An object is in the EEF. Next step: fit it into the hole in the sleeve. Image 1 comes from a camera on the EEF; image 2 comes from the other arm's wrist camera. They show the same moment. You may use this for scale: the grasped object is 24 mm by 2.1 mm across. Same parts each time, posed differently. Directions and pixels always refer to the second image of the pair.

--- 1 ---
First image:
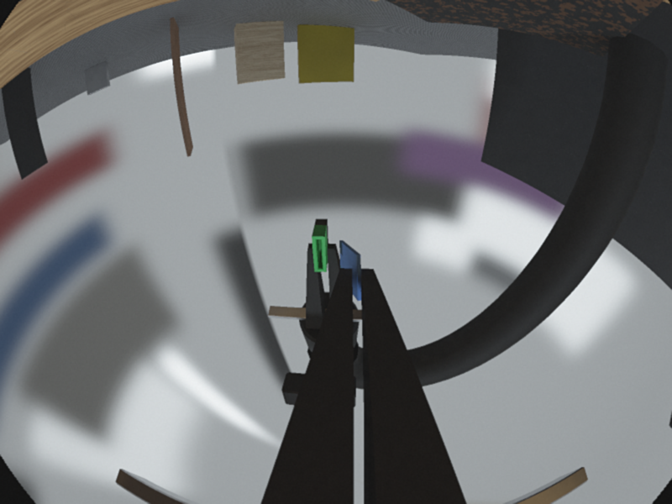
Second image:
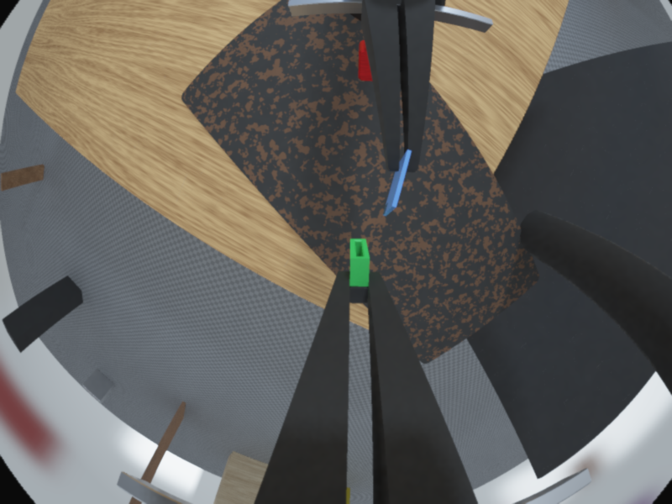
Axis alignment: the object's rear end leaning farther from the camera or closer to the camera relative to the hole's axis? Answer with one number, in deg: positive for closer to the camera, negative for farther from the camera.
-23.8
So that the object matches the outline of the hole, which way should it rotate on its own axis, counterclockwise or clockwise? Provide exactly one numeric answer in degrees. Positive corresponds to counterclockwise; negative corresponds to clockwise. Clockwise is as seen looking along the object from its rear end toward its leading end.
0.0
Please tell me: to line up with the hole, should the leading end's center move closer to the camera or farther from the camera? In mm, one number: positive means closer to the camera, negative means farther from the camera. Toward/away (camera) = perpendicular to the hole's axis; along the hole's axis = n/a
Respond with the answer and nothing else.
11.6

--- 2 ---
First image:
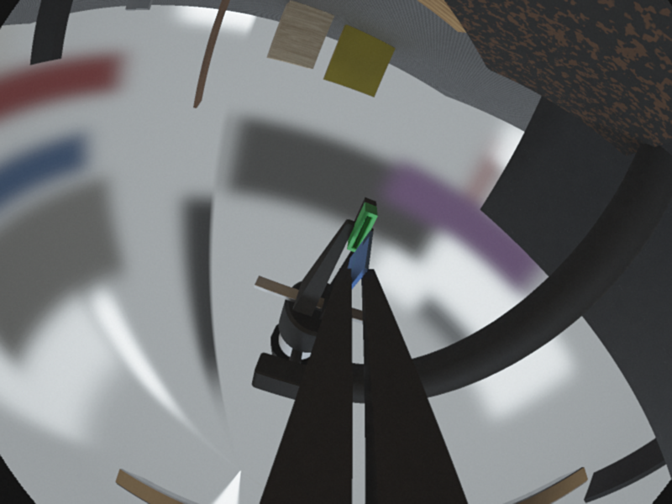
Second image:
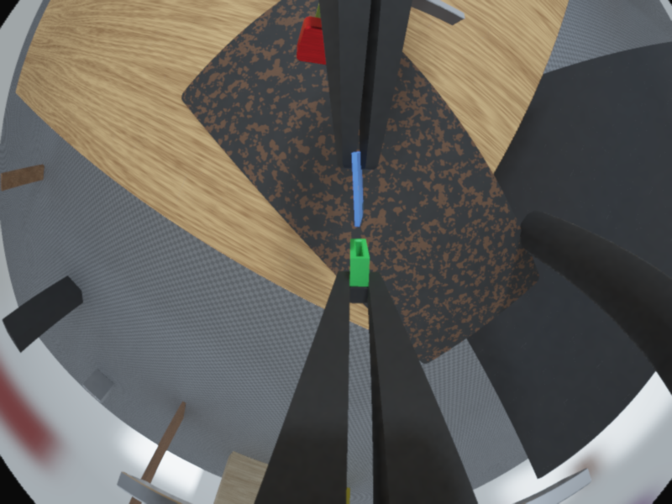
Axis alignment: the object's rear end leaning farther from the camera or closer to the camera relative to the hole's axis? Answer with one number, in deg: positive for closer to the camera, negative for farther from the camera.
4.6
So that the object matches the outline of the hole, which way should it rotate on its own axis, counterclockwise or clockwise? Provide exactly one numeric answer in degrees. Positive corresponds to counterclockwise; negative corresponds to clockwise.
6.8
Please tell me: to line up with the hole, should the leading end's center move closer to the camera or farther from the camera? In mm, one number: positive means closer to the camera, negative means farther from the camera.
0.0

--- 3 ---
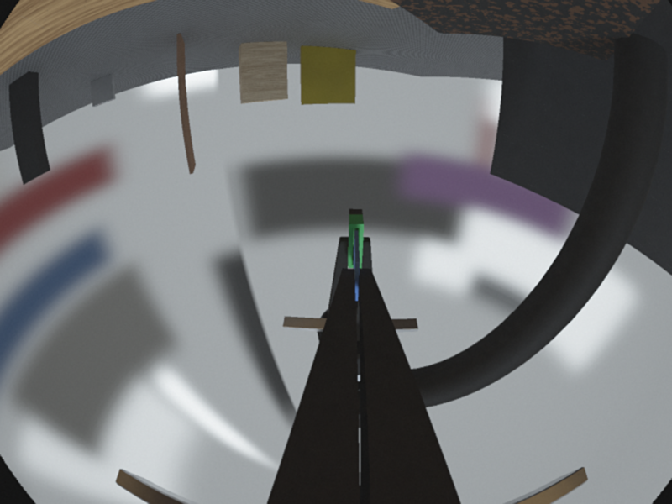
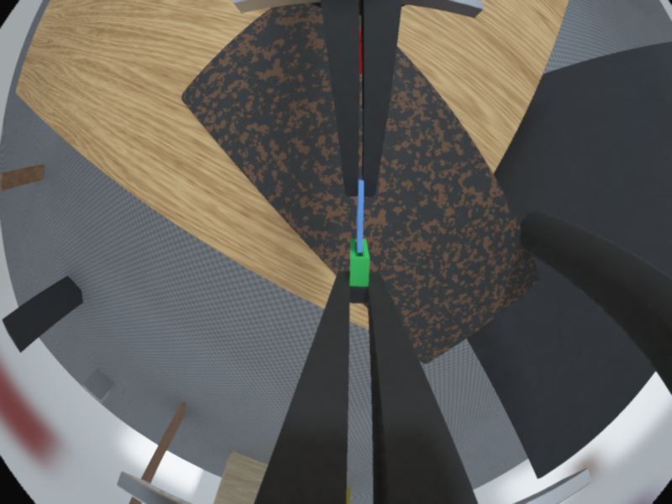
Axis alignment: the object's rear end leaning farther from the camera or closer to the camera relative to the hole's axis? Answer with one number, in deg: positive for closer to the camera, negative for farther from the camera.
0.0
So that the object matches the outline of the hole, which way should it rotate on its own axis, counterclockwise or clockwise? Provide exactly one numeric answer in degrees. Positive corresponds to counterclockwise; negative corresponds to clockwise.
0.0
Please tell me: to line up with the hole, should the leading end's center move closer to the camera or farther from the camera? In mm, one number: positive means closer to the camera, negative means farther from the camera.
0.0
